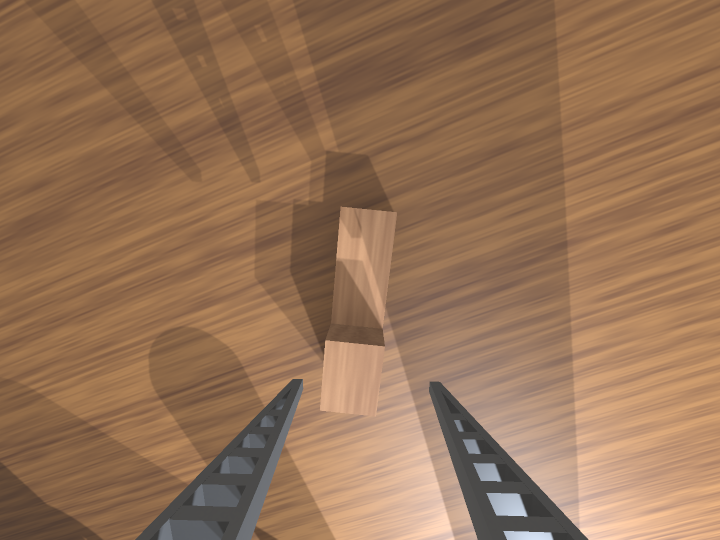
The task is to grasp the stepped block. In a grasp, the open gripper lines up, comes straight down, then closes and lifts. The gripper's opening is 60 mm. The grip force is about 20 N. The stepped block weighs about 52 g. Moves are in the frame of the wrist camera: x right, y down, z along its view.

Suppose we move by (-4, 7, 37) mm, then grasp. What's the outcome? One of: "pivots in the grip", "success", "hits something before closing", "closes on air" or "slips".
success

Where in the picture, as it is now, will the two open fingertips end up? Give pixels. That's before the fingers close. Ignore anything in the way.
(310, 369) and (407, 370)
